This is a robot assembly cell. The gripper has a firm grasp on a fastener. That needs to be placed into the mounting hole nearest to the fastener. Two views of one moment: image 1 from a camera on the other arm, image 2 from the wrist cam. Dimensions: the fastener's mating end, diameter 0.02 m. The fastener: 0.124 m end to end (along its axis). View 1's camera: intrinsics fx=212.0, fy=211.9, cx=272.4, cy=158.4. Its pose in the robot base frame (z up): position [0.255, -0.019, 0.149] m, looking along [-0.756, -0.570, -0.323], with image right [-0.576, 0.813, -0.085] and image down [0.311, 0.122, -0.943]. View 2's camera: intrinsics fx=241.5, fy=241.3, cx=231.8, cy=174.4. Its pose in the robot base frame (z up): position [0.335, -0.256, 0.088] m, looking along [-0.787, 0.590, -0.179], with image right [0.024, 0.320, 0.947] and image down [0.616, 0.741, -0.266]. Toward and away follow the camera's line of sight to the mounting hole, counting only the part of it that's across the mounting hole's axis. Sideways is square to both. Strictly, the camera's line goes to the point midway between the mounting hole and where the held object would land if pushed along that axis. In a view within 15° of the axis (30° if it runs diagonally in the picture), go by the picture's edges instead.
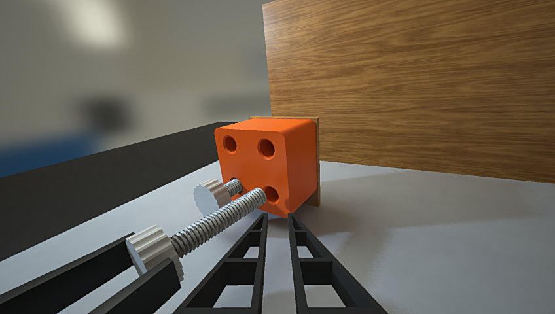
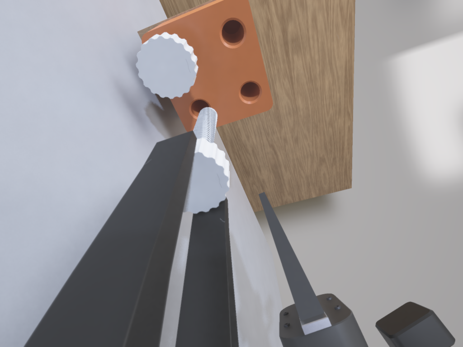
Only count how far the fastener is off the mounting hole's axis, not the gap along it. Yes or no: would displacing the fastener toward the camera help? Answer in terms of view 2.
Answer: No
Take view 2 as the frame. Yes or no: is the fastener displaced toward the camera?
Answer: Yes
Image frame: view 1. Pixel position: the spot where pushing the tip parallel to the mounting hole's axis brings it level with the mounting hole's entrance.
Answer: (271, 187)
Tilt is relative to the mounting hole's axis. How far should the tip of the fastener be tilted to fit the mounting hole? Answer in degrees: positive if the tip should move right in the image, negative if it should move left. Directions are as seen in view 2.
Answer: -3°
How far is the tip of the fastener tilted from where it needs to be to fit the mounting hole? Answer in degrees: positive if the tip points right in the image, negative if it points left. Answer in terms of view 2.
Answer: +3°
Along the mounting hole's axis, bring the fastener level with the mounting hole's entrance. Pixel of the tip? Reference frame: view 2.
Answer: (209, 108)
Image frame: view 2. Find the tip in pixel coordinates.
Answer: (208, 116)
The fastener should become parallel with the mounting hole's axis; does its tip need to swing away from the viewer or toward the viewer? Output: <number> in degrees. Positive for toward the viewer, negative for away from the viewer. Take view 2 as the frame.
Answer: 4
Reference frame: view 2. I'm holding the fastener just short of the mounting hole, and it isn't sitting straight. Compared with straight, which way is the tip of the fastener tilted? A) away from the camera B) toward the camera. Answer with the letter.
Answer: A
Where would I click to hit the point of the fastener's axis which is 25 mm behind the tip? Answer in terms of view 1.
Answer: (243, 205)
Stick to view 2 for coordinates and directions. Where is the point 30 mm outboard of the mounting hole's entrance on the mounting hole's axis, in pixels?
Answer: (197, 121)
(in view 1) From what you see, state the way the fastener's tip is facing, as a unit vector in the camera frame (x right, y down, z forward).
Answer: [0.65, -0.30, 0.70]
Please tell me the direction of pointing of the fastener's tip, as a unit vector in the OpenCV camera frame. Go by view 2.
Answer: [0.01, -0.55, 0.84]
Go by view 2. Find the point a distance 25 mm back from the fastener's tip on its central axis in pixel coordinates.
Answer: (206, 125)
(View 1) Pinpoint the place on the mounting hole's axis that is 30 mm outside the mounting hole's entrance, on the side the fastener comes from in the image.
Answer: (254, 207)
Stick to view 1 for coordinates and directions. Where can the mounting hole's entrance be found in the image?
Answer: (270, 195)
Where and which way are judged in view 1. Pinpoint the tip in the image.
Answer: (260, 195)
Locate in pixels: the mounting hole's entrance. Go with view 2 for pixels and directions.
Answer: (200, 109)
